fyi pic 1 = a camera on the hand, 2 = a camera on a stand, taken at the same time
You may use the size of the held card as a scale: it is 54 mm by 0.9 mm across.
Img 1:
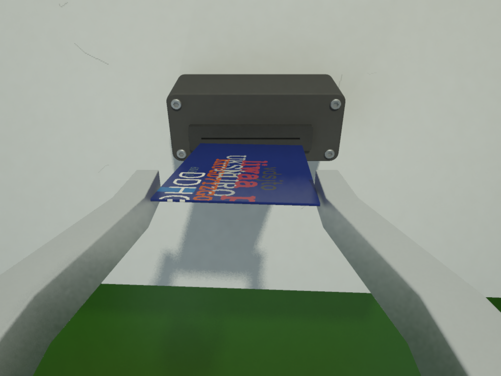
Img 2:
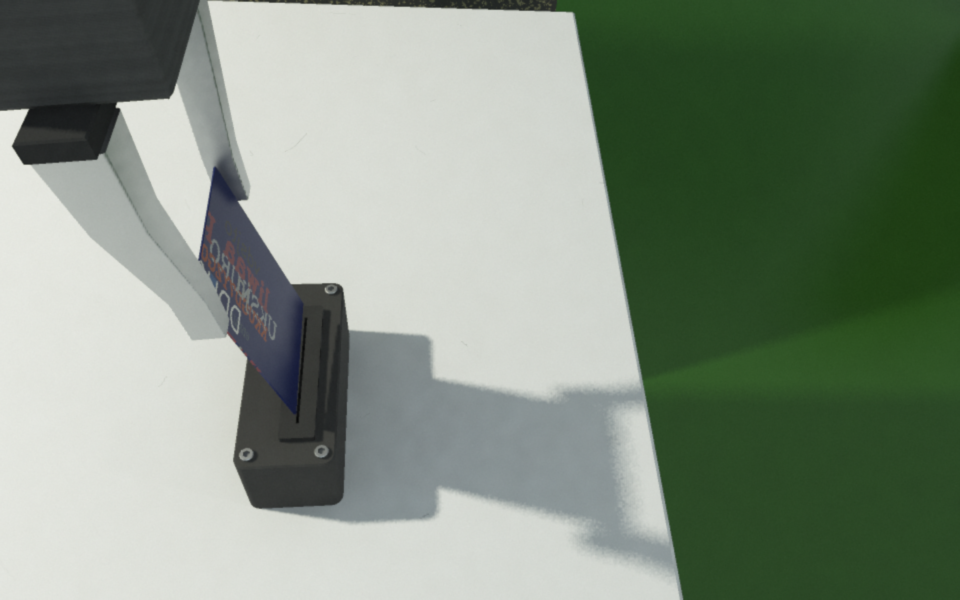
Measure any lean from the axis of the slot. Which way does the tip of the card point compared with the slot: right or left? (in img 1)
Right
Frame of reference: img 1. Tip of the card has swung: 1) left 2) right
2
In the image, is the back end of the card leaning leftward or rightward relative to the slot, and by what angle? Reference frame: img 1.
Leftward, 4°
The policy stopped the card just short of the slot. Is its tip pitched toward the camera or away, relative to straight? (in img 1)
Its tip is pitched away from the camera.
